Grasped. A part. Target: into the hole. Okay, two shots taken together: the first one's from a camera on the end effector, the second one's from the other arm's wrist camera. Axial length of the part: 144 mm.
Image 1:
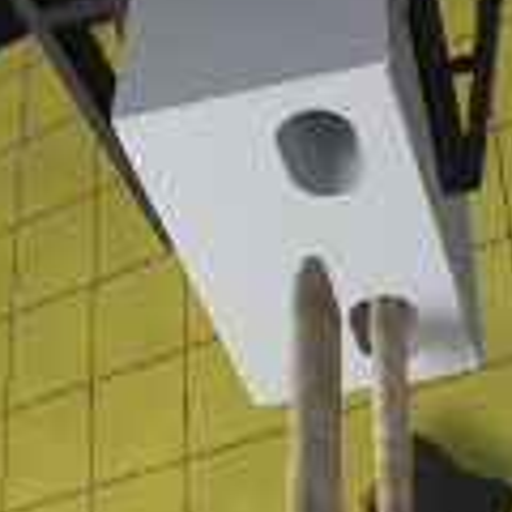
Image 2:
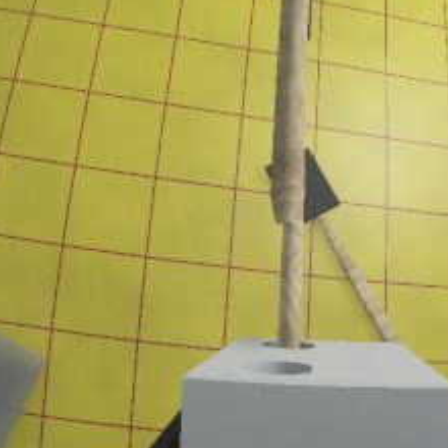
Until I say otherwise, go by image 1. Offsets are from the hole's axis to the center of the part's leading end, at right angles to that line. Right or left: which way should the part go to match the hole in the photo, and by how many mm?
Right, 0.6 mm
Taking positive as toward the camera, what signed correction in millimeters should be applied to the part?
-1.5 mm
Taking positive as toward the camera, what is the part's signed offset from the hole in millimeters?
+1.5 mm
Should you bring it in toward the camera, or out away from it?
Out away from it
